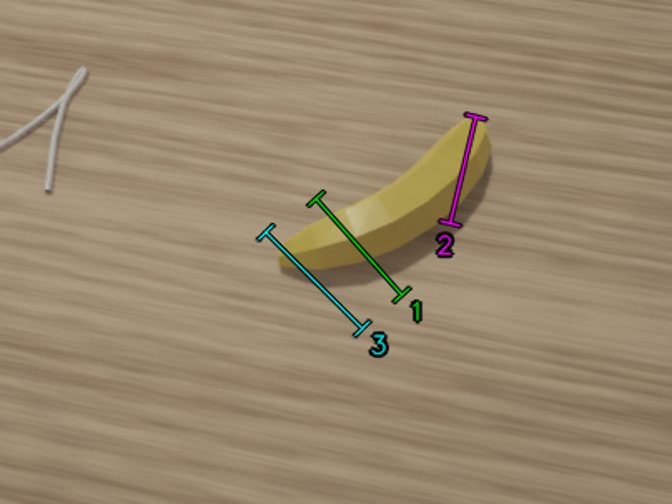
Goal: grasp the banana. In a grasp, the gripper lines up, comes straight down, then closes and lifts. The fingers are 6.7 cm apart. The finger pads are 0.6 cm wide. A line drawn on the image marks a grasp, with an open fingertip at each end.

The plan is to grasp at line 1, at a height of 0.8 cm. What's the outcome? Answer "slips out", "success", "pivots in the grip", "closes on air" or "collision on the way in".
success
